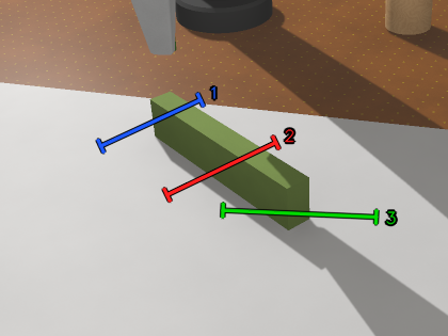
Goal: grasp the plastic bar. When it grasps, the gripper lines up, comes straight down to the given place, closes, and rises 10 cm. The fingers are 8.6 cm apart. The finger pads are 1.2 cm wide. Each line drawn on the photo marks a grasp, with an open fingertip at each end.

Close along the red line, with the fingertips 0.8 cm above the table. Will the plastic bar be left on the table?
No
